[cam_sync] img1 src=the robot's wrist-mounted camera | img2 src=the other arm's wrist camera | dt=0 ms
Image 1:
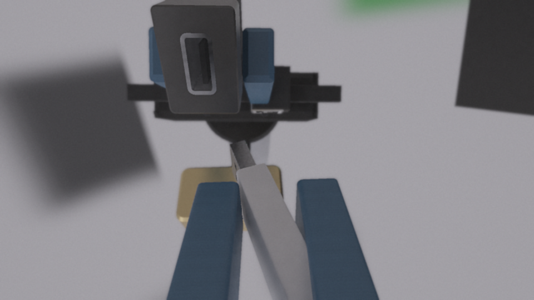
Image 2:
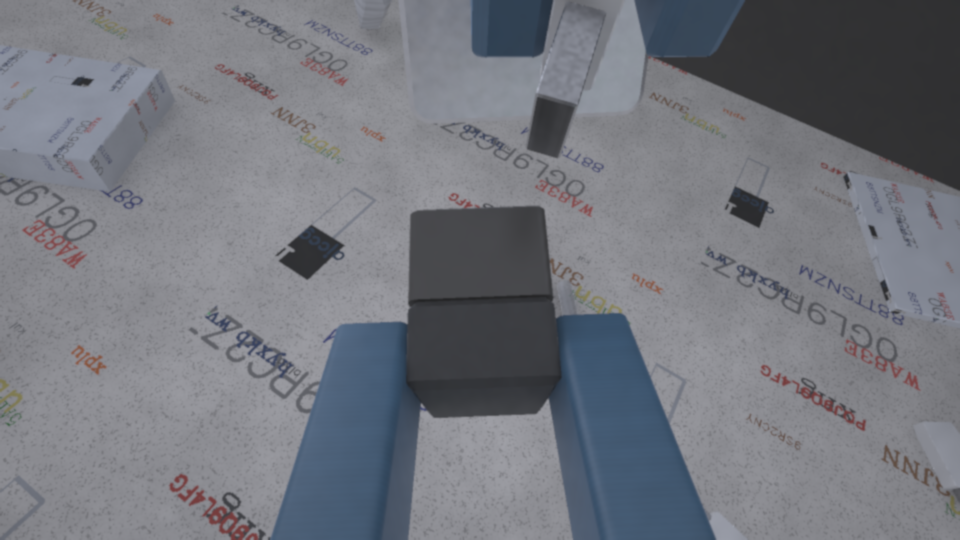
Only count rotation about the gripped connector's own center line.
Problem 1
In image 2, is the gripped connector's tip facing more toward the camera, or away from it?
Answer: toward
